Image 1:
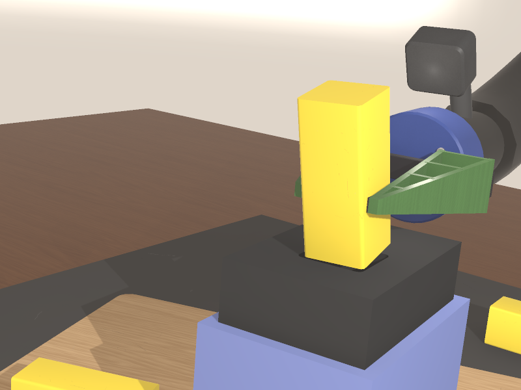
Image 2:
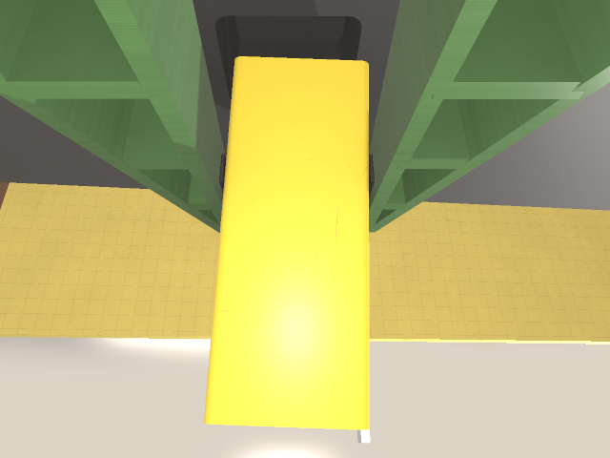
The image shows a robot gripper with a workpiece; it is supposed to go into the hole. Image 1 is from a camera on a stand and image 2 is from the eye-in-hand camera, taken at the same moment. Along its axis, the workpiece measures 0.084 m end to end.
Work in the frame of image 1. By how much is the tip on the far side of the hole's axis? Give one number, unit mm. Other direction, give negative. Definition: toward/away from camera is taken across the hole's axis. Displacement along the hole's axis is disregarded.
-4.4
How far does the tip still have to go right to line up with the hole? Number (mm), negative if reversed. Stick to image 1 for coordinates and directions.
-1.7
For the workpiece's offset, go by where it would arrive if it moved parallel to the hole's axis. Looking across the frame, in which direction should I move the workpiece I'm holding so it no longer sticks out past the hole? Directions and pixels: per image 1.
To the left.
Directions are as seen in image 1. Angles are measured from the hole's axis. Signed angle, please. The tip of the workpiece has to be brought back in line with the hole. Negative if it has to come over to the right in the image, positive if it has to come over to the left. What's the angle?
7°
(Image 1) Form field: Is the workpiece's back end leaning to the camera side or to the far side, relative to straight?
The back end leans 9° to the camera side.
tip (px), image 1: [348, 249]
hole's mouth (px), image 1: [343, 255]
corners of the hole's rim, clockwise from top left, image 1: [295, 255], [328, 240], [390, 255], [360, 273]
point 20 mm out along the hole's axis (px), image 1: [347, 219]
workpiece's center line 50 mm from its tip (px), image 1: [345, 158]
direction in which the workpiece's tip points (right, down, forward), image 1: [0.06, 0.92, 0.39]
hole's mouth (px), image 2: [289, 73]
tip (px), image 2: [301, 95]
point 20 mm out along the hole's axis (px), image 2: [289, 129]
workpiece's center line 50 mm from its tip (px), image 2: [294, 269]
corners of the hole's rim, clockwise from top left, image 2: [212, 15], [363, 16], [347, 116], [233, 116]
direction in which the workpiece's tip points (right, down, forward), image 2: [0.04, -0.97, 0.24]
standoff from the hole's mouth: 5.1 mm
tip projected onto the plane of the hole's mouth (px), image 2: [301, 81]
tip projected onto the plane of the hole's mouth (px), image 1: [346, 258]
